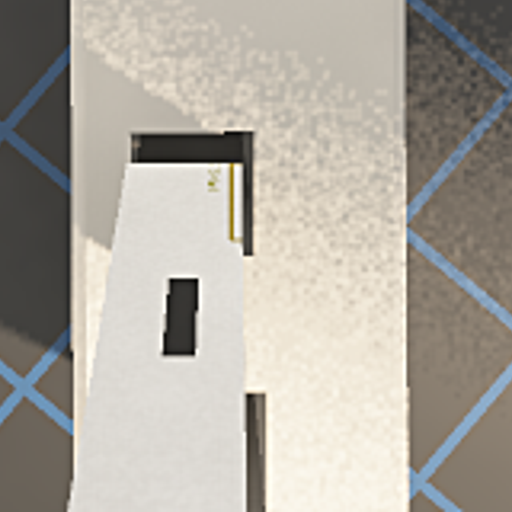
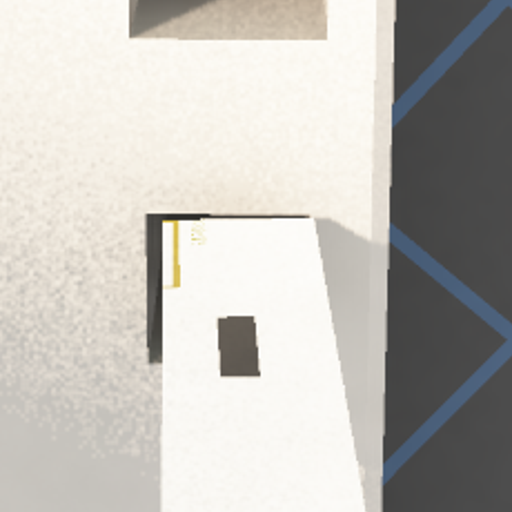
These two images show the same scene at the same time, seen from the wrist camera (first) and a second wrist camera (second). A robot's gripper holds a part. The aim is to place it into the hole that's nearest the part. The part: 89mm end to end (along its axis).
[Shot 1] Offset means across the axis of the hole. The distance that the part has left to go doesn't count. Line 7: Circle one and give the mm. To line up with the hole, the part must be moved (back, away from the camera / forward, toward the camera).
Forward, toward the camera, 1.5 mm

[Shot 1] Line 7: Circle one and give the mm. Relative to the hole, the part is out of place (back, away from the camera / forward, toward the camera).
Back, away from the camera, 1.5 mm

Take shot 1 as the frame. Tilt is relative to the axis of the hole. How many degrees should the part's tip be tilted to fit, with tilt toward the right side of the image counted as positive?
-3°

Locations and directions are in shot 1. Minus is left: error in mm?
-1.1 mm

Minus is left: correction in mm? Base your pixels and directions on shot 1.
1.1 mm
